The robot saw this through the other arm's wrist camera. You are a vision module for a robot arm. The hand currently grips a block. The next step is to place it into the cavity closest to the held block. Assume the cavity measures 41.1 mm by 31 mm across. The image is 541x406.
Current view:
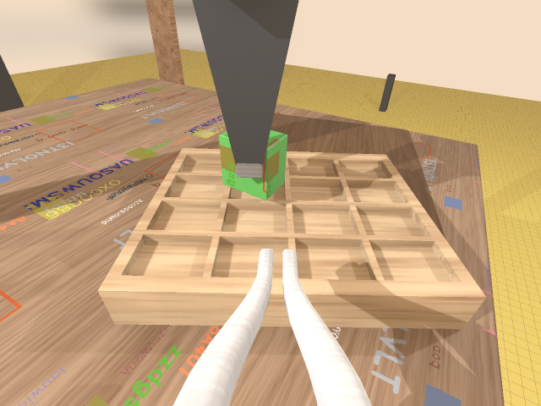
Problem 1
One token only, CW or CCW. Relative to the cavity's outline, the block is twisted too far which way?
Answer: CW

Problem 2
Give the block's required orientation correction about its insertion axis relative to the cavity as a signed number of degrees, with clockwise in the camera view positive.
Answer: -30°

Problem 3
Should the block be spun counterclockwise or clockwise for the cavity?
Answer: Counterclockwise

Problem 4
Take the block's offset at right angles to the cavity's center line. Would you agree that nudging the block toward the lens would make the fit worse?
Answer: Yes

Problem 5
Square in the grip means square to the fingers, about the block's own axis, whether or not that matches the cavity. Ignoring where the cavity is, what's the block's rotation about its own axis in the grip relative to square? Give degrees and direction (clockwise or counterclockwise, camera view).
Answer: 30° clockwise

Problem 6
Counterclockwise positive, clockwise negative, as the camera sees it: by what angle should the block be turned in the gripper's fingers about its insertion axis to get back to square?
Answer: 30°

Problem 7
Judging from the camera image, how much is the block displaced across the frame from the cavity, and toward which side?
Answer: 3 mm toward the left

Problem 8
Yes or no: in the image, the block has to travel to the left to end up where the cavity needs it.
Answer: No

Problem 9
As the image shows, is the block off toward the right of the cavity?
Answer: No
